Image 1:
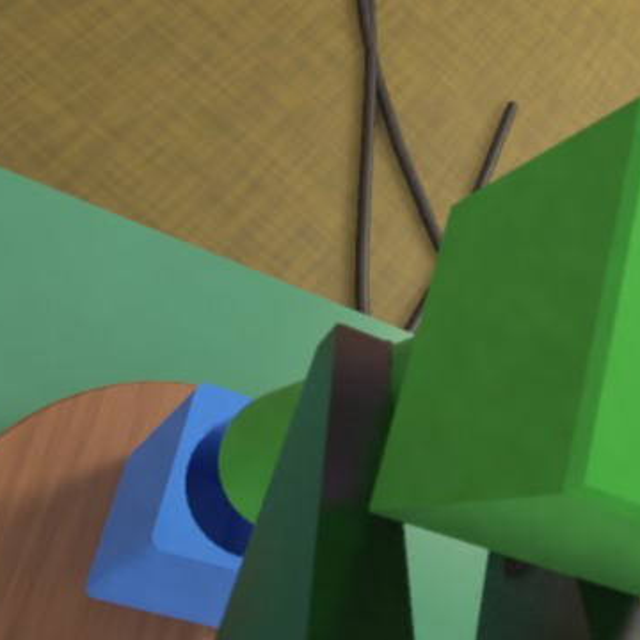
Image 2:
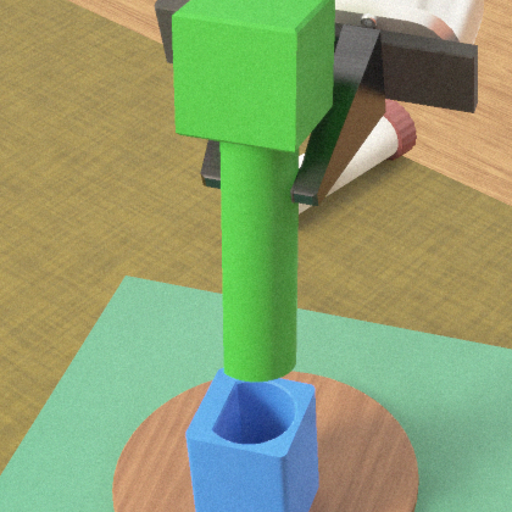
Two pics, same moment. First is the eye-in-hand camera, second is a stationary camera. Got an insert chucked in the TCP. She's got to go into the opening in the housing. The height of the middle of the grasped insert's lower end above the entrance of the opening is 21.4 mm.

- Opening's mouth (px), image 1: [258, 485]
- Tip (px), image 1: [288, 460]
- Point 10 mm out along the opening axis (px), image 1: [278, 471]
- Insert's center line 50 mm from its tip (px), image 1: [417, 431]
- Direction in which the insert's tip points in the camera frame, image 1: [-0.54, 0.22, 0.82]
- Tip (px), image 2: [256, 360]
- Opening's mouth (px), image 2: [251, 411]
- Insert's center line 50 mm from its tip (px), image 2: [256, 217]
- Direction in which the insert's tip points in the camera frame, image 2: [-0.06, 0.85, 0.53]
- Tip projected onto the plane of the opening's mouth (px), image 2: [260, 408]
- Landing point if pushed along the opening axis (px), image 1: [244, 491]
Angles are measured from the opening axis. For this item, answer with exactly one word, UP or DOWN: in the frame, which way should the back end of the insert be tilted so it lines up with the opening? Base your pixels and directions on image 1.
UP
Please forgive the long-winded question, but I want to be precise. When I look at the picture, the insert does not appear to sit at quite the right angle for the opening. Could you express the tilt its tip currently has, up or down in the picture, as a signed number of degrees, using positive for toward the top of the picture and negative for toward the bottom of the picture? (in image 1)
+11.7°
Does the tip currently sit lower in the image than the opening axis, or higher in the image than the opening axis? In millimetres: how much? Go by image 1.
Lower, 1.6 mm
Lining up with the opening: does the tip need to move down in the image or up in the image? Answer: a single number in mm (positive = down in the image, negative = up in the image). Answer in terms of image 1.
-1.6
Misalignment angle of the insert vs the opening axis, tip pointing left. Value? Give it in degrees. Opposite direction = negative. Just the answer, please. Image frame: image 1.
-0.6
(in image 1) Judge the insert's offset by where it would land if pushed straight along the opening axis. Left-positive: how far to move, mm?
-2.6 mm
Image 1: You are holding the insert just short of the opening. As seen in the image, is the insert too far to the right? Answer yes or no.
No
